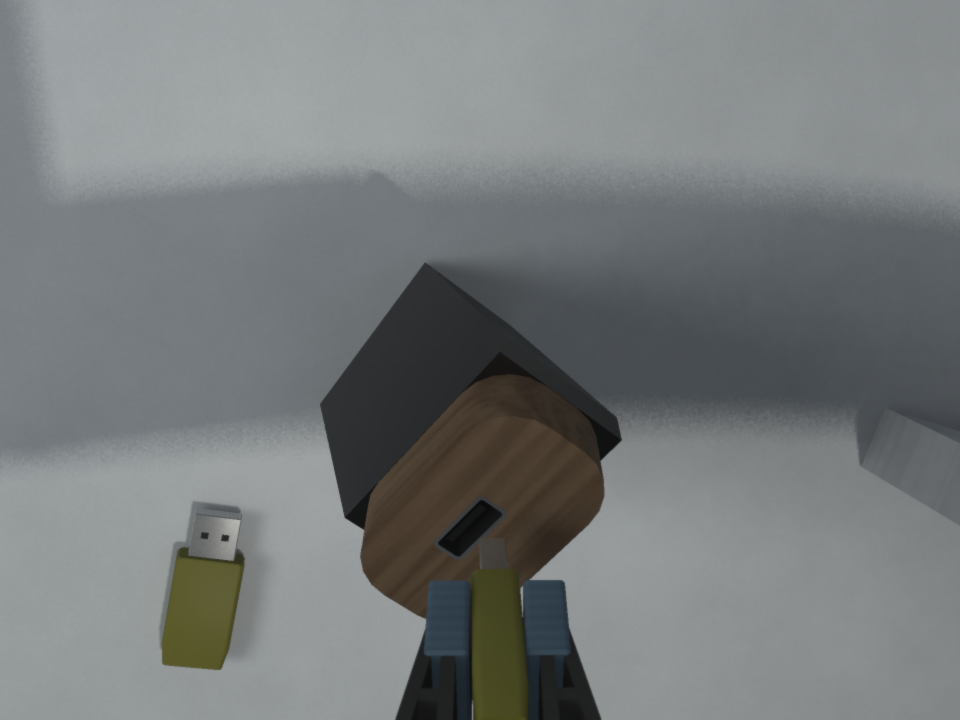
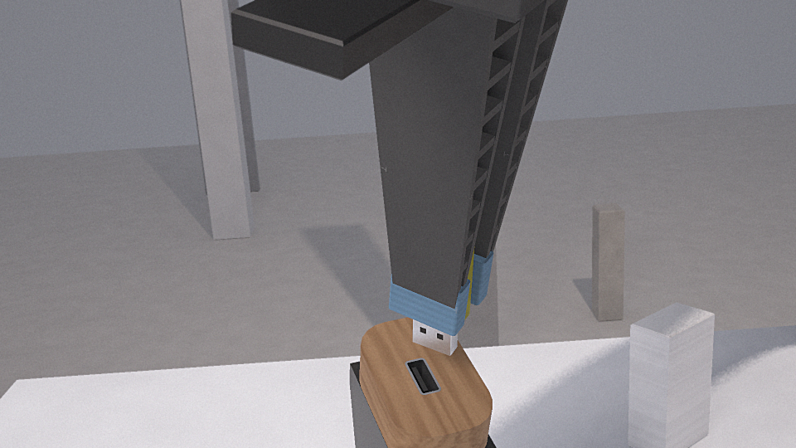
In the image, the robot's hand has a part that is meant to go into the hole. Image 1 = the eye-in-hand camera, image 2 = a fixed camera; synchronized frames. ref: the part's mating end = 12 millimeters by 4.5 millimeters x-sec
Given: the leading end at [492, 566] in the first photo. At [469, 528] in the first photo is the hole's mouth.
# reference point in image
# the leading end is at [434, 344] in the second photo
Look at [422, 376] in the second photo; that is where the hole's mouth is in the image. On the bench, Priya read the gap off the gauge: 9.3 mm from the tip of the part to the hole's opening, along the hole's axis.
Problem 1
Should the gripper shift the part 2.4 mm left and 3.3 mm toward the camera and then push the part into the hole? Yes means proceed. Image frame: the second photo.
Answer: No. Swing the part's tail end 3° right and 2° toward the camera, pivoting on its leading end. Turn it 40° clockwise, as seen from its tail end. Then make that move, and guide it straight in.
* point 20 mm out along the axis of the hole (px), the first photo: [468, 605]
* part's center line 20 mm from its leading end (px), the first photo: [496, 646]
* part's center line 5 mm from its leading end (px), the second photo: [435, 330]
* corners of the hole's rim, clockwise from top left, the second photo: [406, 363], [422, 359], [439, 389], [422, 393]
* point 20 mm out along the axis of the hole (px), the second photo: [427, 323]
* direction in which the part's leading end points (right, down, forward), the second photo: [-0.01, 0.85, 0.53]
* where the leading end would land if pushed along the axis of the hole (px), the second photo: [432, 368]
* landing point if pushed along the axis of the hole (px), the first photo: [492, 532]
